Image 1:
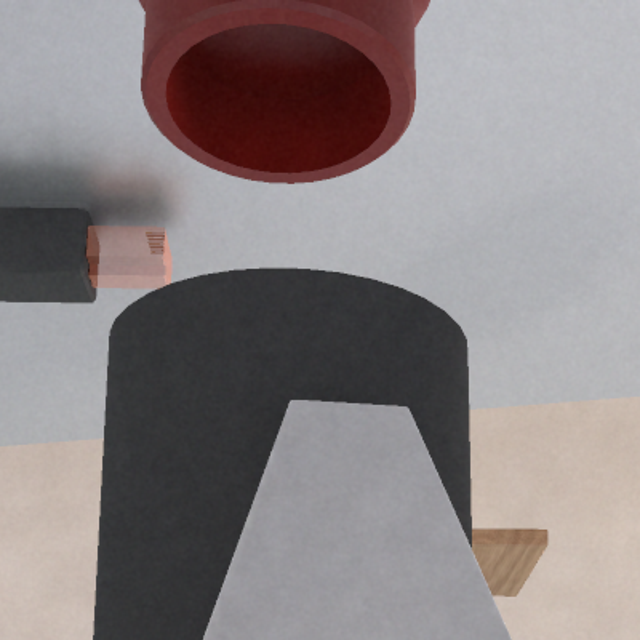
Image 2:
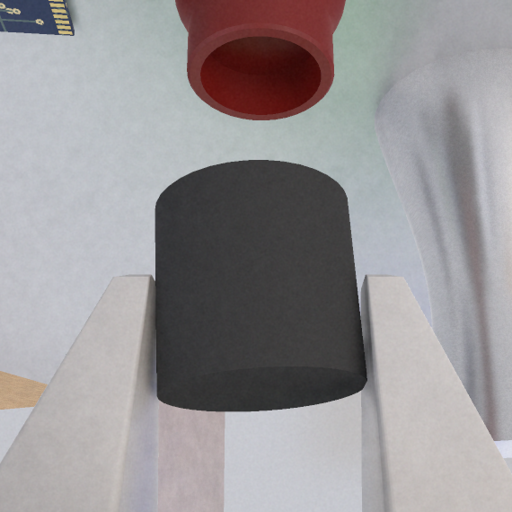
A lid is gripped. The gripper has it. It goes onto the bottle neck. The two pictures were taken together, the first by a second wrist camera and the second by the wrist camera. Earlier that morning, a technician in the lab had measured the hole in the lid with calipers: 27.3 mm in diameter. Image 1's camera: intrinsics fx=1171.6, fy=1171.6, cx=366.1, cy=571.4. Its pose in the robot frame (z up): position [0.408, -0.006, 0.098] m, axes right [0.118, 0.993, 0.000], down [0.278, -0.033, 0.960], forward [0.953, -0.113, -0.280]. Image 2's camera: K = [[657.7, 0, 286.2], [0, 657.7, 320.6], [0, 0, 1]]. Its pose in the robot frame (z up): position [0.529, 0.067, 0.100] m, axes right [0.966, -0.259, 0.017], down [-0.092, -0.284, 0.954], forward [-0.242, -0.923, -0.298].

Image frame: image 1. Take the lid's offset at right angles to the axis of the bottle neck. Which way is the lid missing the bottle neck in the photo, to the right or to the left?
It's missing it to the right.
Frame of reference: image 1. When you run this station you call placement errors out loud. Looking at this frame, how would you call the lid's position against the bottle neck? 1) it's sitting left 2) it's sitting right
2
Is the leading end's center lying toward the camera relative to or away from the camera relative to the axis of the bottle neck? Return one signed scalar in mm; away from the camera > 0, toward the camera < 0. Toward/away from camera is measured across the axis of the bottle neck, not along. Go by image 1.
-1
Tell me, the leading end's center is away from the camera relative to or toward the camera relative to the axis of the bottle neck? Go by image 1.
toward
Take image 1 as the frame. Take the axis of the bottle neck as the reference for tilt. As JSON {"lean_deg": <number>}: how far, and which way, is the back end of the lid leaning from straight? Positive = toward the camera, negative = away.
{"lean_deg": -3}
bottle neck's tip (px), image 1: [279, 105]
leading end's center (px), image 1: [290, 351]
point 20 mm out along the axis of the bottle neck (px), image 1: [274, 295]
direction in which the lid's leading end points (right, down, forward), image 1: [0.00, -0.97, 0.23]
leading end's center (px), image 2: [252, 210]
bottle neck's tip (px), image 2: [261, 79]
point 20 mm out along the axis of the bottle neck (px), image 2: [261, 180]
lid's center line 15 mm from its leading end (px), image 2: [257, 298]
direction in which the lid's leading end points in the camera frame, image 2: [-0.07, -0.95, 0.30]
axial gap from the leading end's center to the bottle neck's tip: 26 mm
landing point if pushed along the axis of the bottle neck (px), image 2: [252, 73]
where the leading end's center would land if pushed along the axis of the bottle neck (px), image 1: [295, 96]
